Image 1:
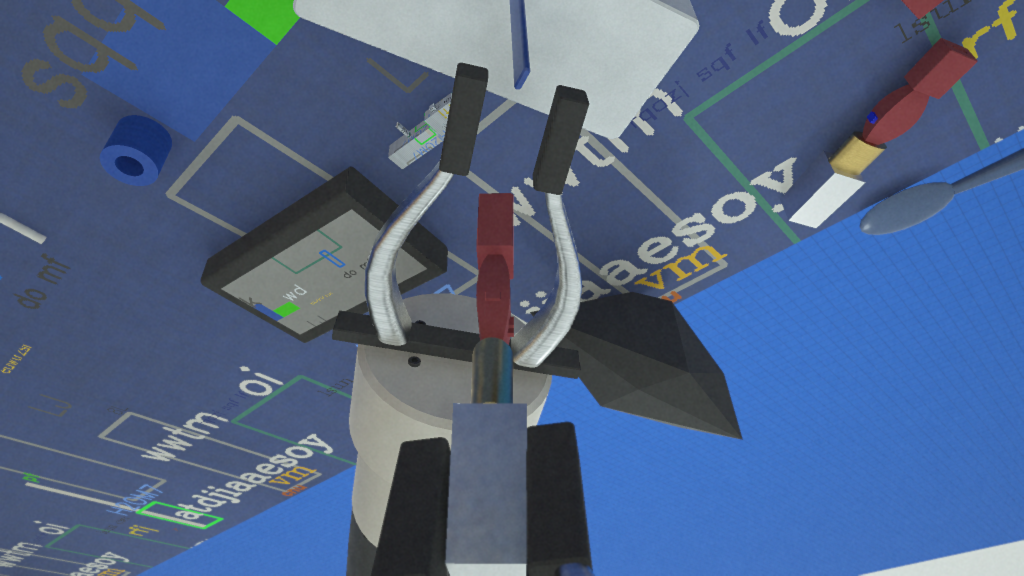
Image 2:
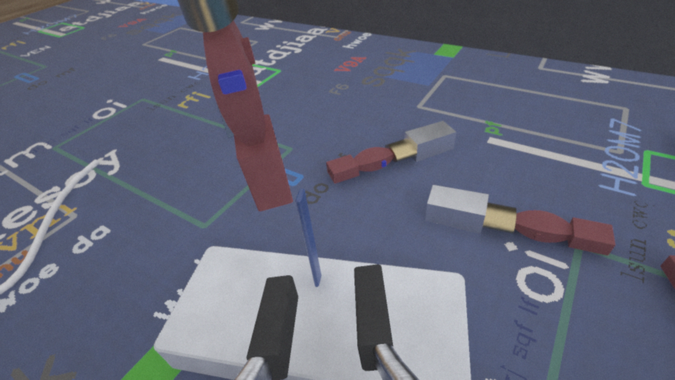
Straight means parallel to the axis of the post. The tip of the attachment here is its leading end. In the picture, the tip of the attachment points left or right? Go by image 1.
right

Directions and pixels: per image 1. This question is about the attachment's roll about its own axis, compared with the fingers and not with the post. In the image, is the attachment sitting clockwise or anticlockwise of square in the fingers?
clockwise

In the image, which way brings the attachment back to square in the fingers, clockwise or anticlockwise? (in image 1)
anticlockwise

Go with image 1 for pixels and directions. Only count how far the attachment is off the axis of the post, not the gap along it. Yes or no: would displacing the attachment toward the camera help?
Yes

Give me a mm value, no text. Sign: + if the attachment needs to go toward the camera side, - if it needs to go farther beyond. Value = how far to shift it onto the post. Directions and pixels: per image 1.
22.3

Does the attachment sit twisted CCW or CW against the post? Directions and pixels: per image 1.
It sits twisted 26° CCW.

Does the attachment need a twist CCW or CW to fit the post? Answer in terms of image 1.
It needs a 26° twist CW.

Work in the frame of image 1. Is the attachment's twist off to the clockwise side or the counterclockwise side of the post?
counterclockwise

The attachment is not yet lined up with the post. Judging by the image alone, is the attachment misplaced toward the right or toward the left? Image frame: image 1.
Toward the left

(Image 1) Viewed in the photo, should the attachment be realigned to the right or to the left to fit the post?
Right

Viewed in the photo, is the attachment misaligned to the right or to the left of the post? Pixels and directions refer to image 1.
Left

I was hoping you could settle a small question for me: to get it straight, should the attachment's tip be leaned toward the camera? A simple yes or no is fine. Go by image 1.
No

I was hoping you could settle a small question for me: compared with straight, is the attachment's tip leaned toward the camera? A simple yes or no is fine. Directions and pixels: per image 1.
Yes

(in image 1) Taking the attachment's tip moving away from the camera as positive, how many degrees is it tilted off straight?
-4°
